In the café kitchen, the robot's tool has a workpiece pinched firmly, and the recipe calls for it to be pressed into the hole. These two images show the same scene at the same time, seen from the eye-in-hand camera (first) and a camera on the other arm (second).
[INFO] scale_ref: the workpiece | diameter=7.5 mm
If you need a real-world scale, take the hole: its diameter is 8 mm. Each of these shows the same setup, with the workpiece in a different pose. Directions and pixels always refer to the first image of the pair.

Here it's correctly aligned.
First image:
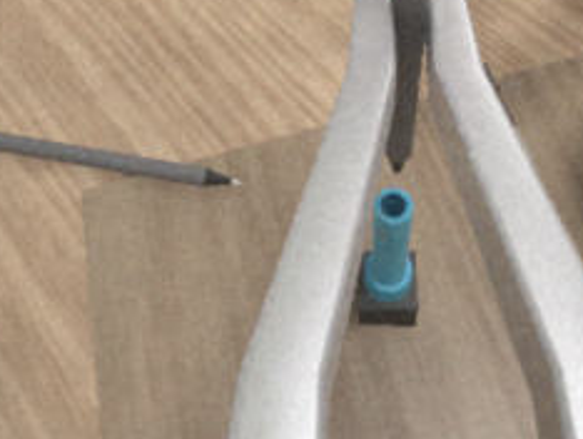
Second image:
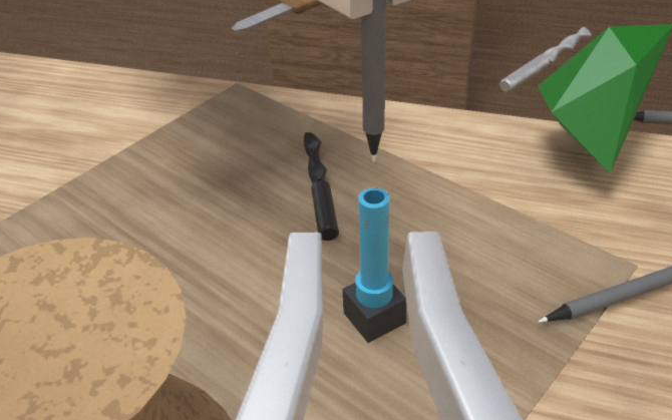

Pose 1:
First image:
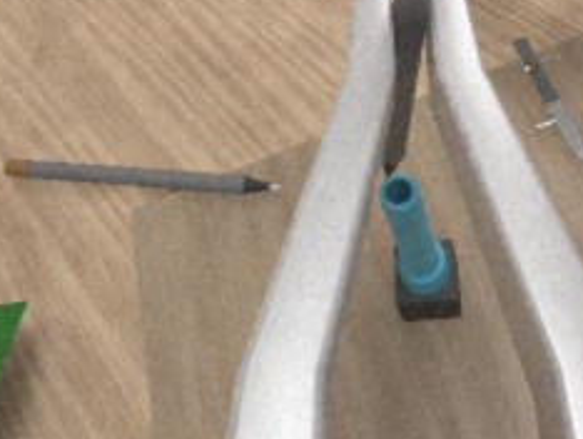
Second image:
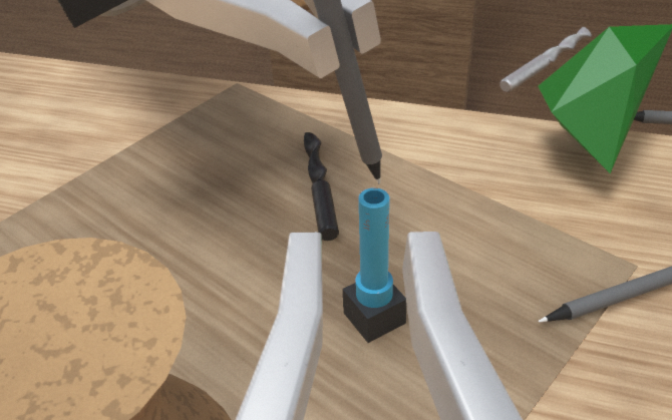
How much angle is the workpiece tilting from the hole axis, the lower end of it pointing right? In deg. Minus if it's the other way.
-13

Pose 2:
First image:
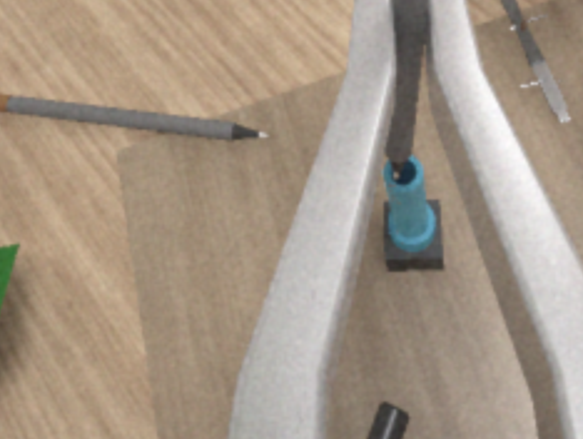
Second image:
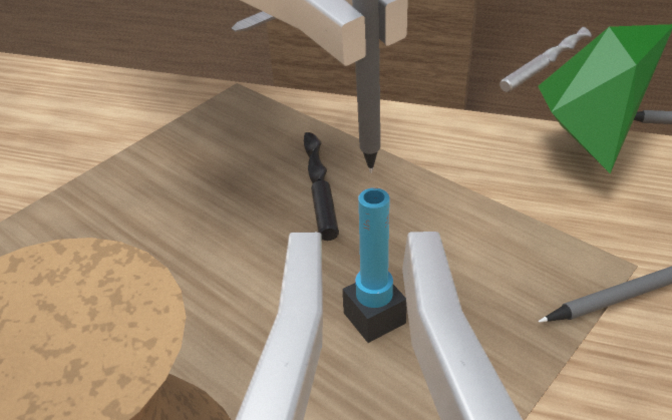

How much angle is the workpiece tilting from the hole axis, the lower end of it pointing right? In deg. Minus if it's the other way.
-8

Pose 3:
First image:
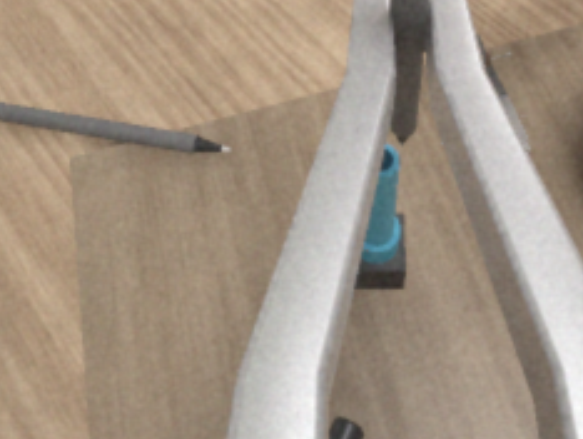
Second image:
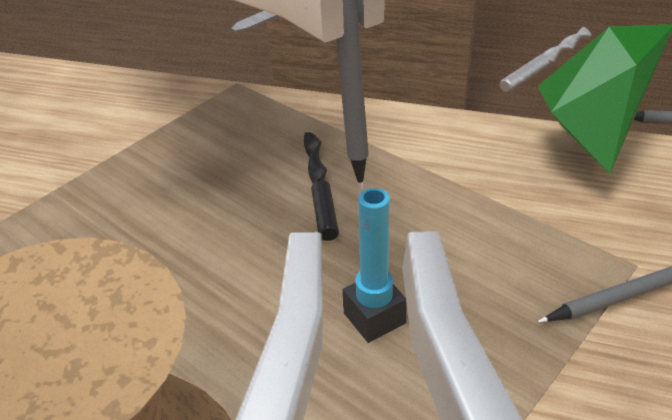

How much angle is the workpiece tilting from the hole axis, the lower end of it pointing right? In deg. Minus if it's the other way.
1

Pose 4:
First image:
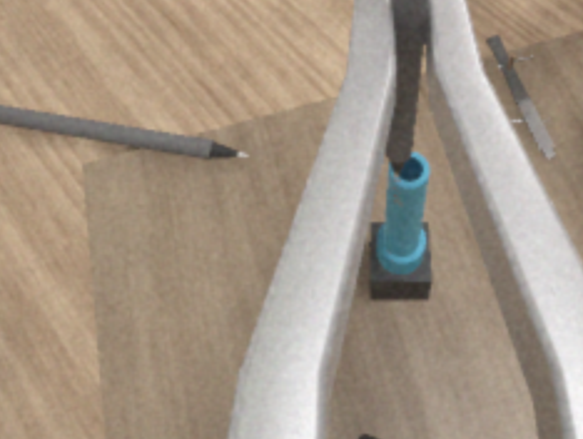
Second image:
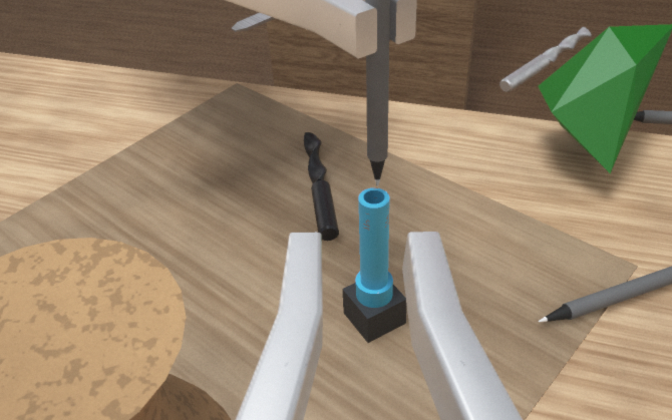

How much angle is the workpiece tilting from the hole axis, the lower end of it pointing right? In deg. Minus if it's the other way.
0

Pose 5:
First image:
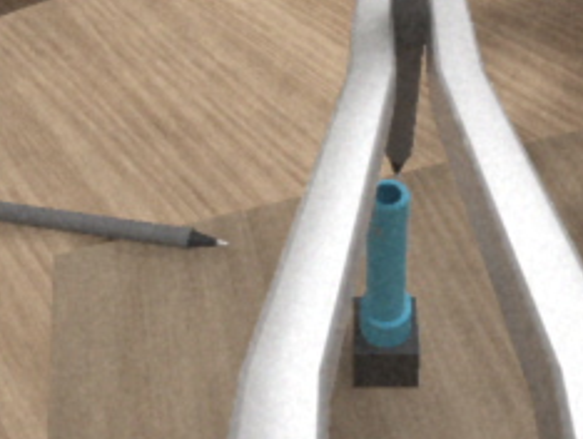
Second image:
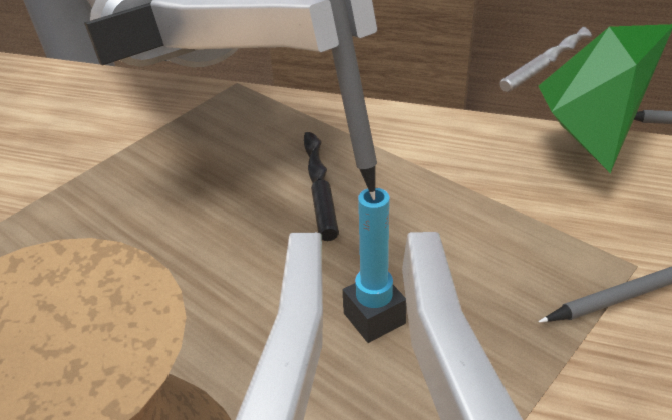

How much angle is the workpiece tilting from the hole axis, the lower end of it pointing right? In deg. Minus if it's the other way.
-2
